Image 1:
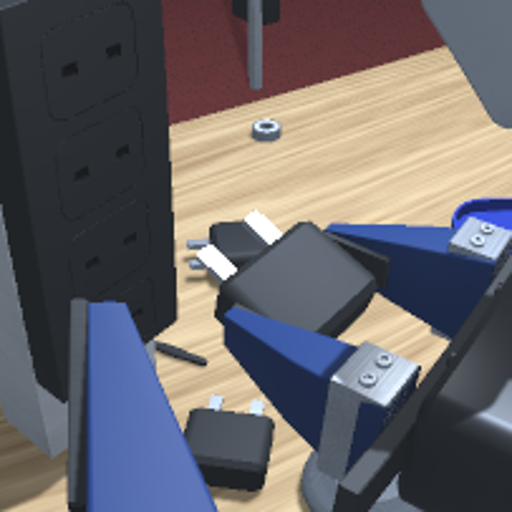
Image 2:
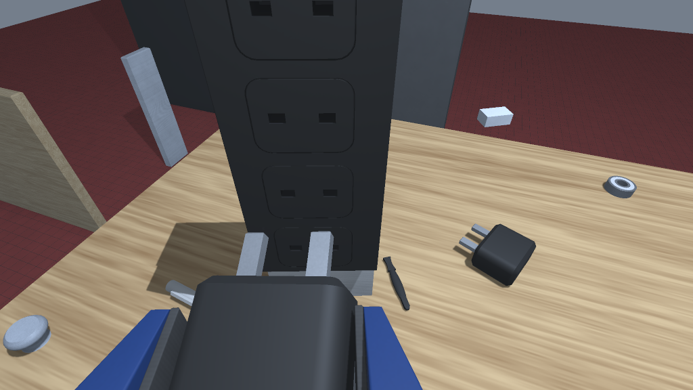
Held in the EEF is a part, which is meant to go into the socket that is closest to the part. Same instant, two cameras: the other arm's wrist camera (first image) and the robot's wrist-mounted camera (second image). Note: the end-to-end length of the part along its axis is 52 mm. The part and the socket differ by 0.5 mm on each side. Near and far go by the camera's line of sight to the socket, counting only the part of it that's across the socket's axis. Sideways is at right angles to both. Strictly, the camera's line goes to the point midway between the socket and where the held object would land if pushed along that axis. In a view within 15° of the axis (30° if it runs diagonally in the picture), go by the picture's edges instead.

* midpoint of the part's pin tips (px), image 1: [225, 233]
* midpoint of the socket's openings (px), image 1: [102, 163]
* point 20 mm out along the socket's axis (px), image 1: [138, 180]
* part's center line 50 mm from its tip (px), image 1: [329, 330]
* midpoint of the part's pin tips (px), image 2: [289, 233]
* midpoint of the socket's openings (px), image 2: [302, 118]
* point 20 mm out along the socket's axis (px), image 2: [298, 144]
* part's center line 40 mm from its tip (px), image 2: [267, 374]
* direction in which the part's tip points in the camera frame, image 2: [0.07, -0.87, 0.48]
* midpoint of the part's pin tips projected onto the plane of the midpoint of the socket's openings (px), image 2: [304, 131]
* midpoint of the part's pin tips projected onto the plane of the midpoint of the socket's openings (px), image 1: [104, 176]

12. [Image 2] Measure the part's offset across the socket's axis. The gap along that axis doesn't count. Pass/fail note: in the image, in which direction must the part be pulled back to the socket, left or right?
Left

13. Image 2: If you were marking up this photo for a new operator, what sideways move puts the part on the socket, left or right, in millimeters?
Left, 1.7 mm

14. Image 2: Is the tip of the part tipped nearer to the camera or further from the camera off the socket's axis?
nearer

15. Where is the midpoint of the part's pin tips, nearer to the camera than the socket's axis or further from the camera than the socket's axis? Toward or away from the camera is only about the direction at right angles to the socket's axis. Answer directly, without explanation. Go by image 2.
further

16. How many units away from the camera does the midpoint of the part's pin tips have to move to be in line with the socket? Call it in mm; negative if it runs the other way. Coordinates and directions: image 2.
-6.1

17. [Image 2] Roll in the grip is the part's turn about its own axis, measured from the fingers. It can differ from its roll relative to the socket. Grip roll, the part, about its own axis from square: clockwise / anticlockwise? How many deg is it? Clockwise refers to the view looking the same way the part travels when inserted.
anticlockwise, 12 degrees

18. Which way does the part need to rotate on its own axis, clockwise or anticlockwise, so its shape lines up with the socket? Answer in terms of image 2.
clockwise

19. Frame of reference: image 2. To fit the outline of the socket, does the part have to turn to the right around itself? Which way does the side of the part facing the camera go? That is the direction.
yes

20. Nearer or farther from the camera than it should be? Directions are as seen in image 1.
farther

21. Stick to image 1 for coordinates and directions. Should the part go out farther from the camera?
No
